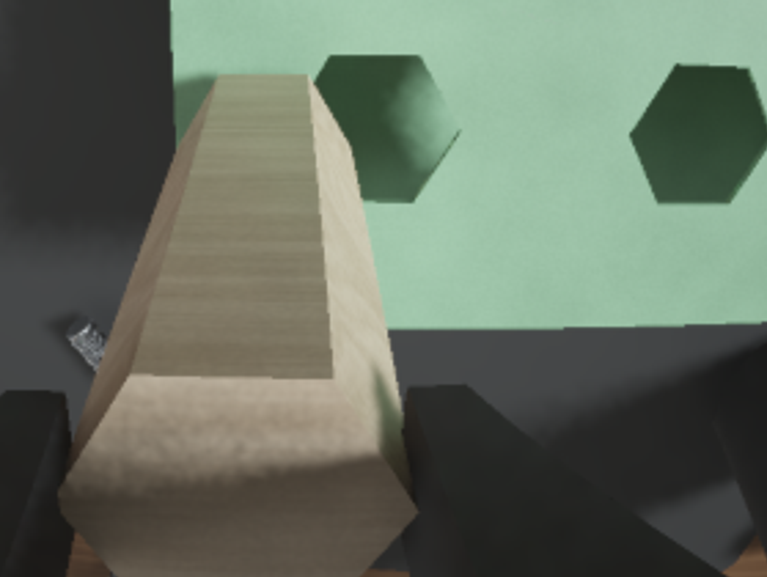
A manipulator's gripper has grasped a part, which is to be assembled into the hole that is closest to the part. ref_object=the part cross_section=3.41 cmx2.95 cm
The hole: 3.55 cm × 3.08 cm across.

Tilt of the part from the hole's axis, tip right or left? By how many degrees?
1° left
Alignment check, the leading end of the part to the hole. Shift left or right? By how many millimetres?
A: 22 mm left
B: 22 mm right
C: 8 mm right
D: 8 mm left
B
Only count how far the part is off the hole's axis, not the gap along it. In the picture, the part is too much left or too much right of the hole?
Too much left
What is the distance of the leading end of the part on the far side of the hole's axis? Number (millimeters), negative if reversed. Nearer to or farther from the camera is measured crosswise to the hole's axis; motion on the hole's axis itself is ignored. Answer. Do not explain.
1
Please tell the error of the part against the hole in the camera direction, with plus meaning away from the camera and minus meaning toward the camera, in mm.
+1 mm
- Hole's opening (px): (373, 130)
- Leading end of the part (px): (263, 147)
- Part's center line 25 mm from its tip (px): (260, 193)
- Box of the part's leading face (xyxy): [182, 74, 345, 217]
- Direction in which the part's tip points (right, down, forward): [0.08, -0.34, 0.94]
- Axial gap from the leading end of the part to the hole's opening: 4 mm
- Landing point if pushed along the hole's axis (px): (264, 141)
